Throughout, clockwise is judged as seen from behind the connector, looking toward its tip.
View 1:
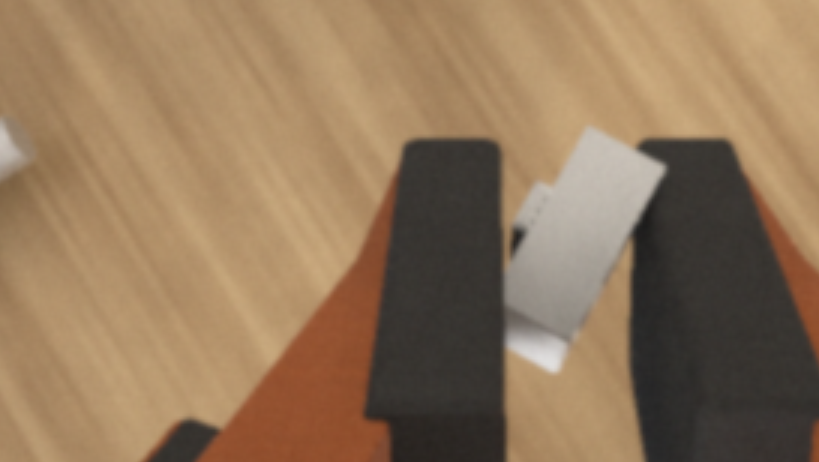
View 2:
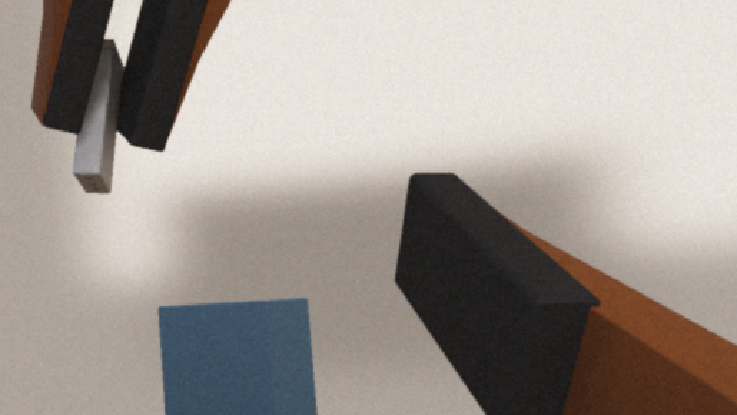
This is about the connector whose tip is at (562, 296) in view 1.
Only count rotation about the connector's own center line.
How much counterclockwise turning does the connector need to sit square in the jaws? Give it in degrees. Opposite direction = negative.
+29
